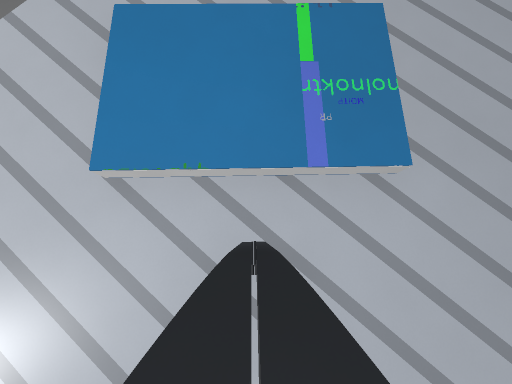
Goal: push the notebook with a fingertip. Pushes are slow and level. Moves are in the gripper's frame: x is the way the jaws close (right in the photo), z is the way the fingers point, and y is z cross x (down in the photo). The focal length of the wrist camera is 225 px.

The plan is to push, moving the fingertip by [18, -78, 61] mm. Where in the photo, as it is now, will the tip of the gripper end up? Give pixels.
[284, 59]

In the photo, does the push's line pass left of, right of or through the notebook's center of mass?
Right of it

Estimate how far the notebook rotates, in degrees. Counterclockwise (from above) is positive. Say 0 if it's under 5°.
22

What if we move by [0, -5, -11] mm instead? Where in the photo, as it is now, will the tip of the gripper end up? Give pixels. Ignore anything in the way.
[253, 253]
